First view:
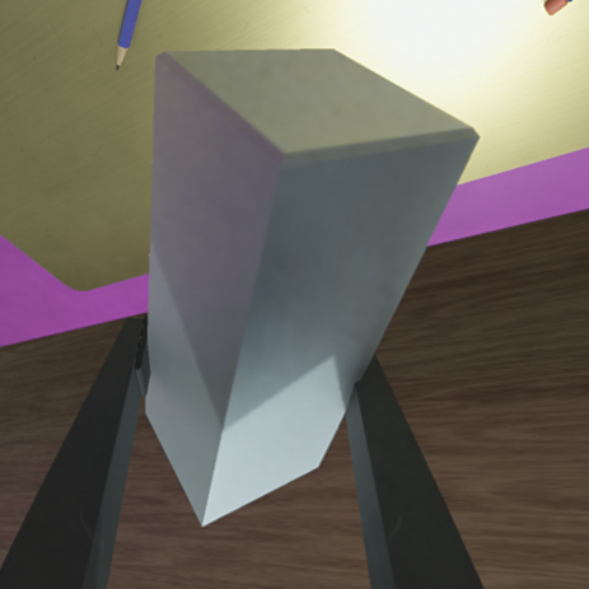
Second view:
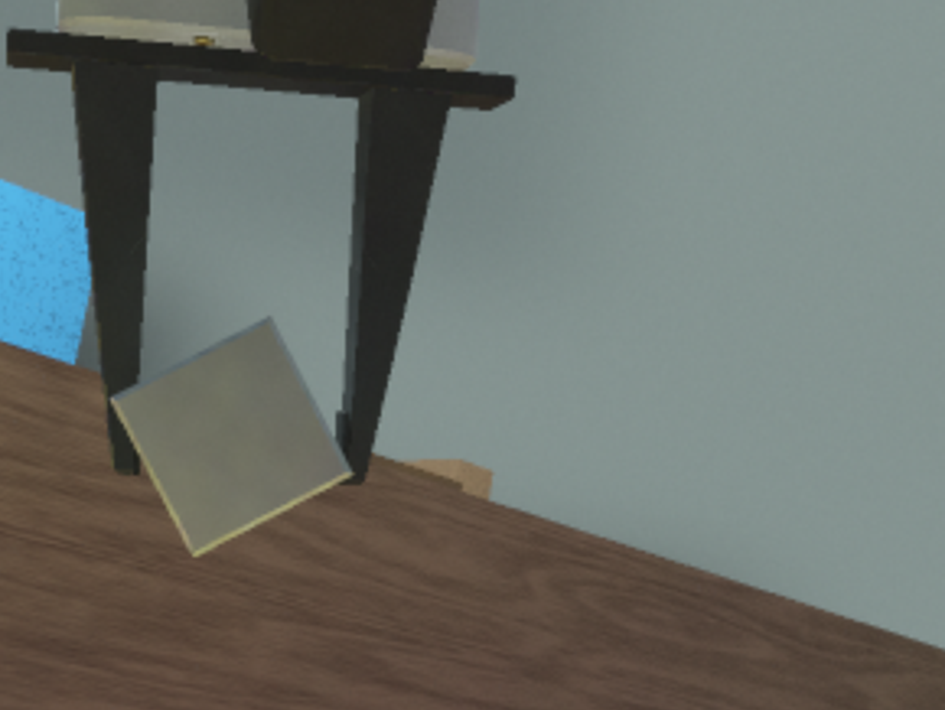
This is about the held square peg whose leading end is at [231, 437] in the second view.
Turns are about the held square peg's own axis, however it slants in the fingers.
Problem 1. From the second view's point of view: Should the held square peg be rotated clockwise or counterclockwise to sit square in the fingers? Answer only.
Clockwise
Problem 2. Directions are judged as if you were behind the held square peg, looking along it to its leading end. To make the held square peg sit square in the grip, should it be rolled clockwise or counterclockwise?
Counterclockwise
